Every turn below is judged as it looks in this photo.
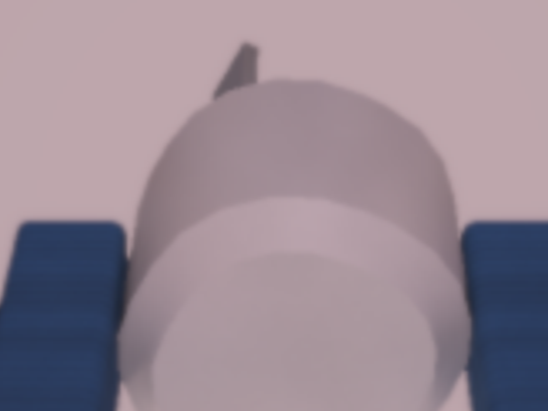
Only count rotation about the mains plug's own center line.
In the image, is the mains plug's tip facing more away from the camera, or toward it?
Away
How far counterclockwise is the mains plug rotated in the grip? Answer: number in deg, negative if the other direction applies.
-28
